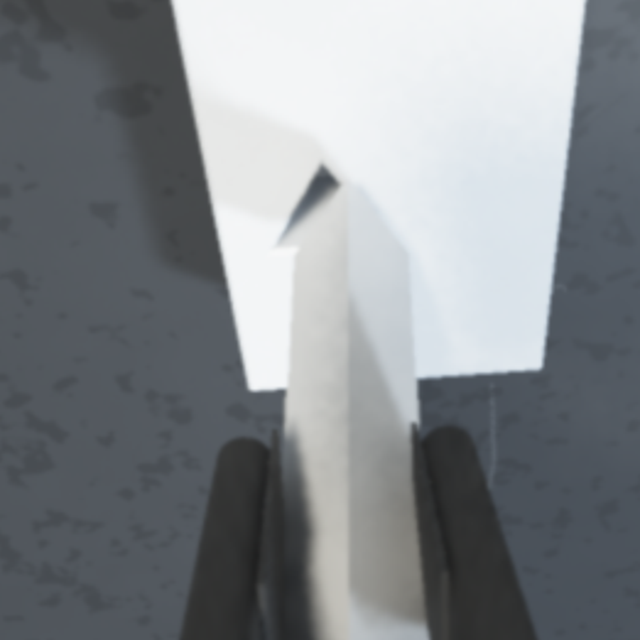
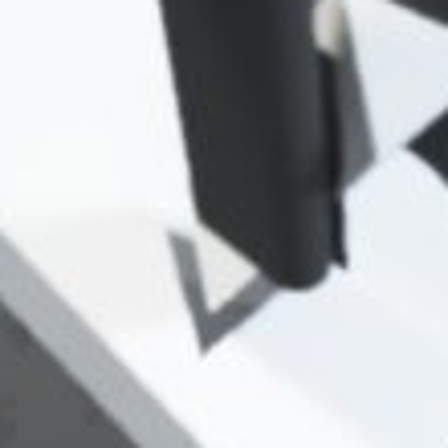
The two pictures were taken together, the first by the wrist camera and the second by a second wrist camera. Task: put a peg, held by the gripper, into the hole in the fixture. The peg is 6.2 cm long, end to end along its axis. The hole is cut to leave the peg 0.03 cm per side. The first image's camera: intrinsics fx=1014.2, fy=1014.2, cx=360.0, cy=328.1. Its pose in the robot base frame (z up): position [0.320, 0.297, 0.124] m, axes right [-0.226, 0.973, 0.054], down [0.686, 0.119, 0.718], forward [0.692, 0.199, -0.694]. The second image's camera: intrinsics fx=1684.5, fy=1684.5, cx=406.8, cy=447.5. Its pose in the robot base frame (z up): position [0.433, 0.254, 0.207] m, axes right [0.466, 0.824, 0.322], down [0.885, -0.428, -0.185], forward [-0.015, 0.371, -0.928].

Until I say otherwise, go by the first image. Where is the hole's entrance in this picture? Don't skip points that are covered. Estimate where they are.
(327, 221)
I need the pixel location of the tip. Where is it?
(350, 228)
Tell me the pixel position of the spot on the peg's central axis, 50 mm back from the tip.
(351, 594)
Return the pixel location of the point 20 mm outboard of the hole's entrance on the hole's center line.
(333, 331)
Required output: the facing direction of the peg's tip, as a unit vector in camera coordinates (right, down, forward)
[-0.01, -0.75, 0.66]
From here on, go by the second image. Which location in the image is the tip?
(233, 243)
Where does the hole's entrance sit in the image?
(222, 288)
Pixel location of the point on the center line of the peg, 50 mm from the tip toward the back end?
(364, 109)
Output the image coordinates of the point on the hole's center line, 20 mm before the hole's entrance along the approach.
(264, 236)
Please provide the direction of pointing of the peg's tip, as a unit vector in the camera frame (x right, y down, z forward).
[-0.32, 0.12, 0.94]
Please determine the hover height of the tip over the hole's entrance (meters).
0.0048 m
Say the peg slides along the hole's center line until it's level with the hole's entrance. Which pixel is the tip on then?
(223, 255)
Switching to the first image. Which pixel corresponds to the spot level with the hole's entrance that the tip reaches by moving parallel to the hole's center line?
(348, 204)
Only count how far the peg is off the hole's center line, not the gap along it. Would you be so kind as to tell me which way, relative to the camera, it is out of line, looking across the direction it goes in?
Toward the camera
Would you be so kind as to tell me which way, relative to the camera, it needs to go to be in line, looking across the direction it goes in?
Away from the camera
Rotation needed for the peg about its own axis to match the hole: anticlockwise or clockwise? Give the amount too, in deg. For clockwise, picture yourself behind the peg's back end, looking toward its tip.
Anticlockwise, 2 deg
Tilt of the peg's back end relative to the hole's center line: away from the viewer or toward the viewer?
Away
